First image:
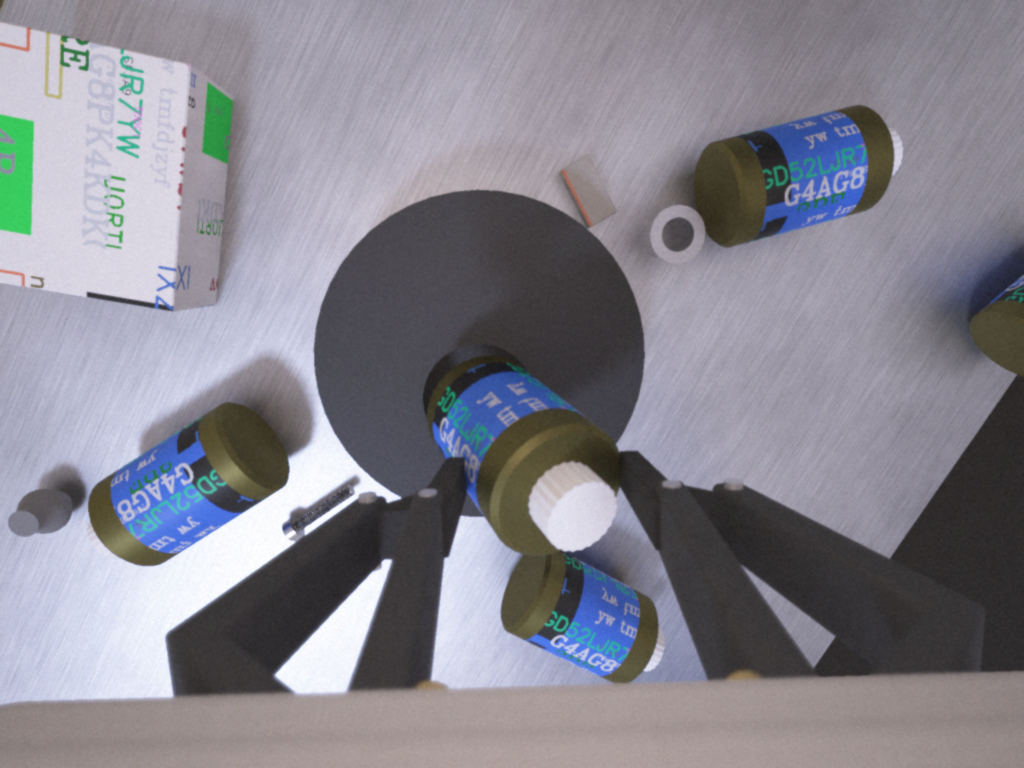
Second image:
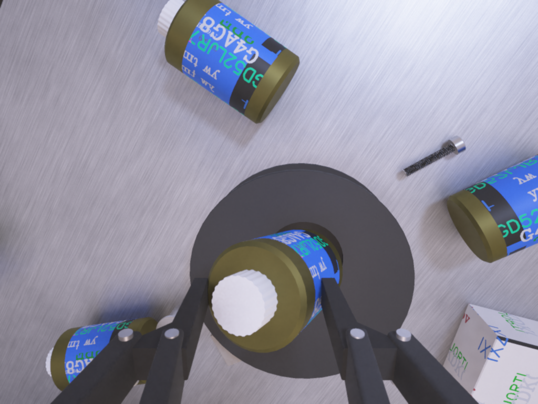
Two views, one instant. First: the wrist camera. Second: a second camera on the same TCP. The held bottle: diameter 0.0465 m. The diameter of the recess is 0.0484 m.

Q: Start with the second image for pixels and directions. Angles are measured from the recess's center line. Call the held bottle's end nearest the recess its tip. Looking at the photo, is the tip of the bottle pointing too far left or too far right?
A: It's pointing too far right.
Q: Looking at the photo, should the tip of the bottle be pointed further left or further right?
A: It should be pointed further left.
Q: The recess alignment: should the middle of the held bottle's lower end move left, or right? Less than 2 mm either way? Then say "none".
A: none
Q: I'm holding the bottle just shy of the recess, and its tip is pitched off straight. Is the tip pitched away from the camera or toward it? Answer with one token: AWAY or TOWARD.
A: AWAY
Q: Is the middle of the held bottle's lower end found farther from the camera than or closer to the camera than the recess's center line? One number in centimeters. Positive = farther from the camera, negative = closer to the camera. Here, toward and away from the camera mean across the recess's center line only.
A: -0.03
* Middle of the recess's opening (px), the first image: (479, 399)
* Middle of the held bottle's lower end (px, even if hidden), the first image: (480, 407)
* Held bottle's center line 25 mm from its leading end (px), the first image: (505, 434)
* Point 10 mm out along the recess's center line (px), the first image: (480, 404)
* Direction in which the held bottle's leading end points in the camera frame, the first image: [-0.41, -0.35, 0.84]
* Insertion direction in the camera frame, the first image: [-0.10, -0.20, 0.97]
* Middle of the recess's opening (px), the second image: (303, 259)
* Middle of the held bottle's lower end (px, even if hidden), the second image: (303, 267)
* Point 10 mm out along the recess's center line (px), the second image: (303, 265)
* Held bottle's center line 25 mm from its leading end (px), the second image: (288, 276)
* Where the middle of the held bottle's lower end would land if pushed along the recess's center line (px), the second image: (303, 258)
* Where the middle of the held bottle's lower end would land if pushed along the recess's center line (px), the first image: (479, 399)
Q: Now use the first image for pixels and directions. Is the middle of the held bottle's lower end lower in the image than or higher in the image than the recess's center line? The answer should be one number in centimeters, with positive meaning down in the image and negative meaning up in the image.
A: 0.03
